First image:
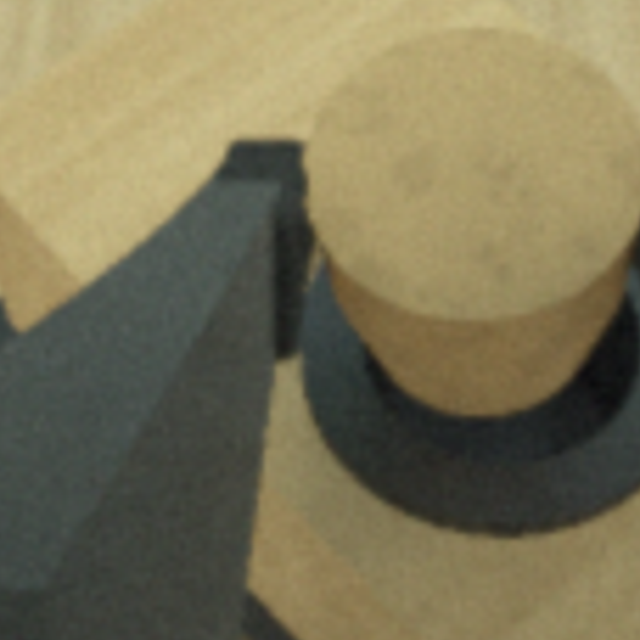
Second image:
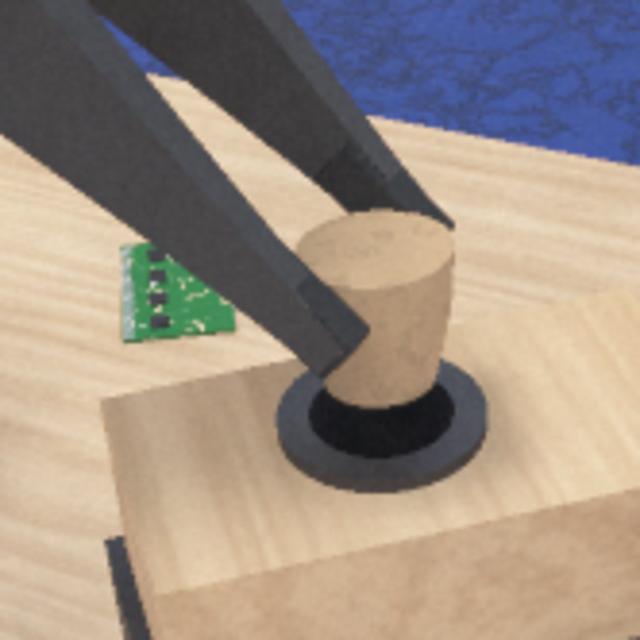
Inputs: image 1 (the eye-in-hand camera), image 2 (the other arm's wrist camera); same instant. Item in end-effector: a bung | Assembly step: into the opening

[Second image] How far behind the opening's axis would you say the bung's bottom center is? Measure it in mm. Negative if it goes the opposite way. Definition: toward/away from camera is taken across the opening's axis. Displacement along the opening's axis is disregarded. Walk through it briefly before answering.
The second image: bottom at [380, 376], opening at [381, 411]
The first image: bottom at [482, 315], opening at [502, 337]
Let g be the gap along the axis, d the offset away from the second image's camera, and s the offset to the right in the second image
s ≈ -0.1 mm
In the second image it looks 6.3 mm out along the axis: 0.79 g + 0.61 d = 6.3
In the first image it looks 1.8 mm out along the axis: 0.51 g - 0.47 d + 0.72 s = 1.8
Solving: g = 6.0 mm, d = 2.5 mm
Answer: 2.5

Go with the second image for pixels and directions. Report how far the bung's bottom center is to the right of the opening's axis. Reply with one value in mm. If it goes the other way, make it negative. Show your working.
Bottom at [380, 376], opening at [381, 411]
Gap along the axis ≈ 6.0 mm
Pushed straight in, it lands at [380, 403]
Its miss has a component of 0.4 px to the left
Scale that way ≈ 5.54 px/mm
Offset = 0.4 / 5.54 = 0.1 mm
Answer: -0.1

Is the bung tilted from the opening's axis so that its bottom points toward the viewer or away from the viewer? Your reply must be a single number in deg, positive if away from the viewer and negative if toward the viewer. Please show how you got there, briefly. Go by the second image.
Bottom at [380, 376]
20 mm back along its center line: [375, 274]
If it were straight, that would be at [377, 279]
The difference has a component of 5.5 px away from the viewer
At about 3.33 px/mm, that's 5.5 / 3.33 = 1.7 mm
Its rear end leans asin(1.7 / 20) = 5° that way, so its bottom points toward the viewer
Answer: -5
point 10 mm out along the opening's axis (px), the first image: [509, 280]
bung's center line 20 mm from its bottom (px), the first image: [477, 198]
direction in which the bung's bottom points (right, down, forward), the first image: [0.07, 0.52, 0.85]
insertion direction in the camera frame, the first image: [0.01, 0.57, 0.82]
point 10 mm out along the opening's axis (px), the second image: [380, 366]
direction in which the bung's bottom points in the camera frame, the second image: [0.10, 0.72, 0.69]
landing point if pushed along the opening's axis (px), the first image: [479, 348]
